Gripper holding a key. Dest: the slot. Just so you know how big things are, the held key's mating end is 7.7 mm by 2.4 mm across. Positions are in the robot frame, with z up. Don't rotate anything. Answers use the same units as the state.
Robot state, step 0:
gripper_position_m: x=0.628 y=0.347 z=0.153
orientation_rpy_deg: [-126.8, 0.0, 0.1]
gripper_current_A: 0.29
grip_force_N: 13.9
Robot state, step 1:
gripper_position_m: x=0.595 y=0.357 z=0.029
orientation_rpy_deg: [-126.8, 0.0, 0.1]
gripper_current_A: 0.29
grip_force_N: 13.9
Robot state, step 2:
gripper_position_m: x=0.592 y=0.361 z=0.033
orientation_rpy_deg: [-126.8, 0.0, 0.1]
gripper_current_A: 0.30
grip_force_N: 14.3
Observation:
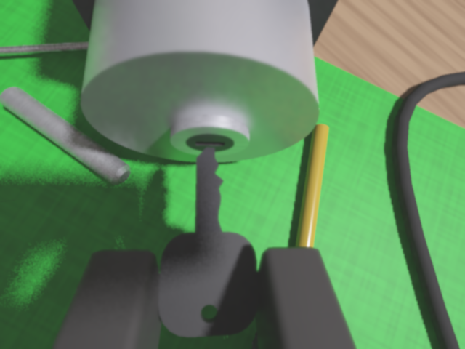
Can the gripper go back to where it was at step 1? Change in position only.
x=0.003 y=-0.004 z=-0.004
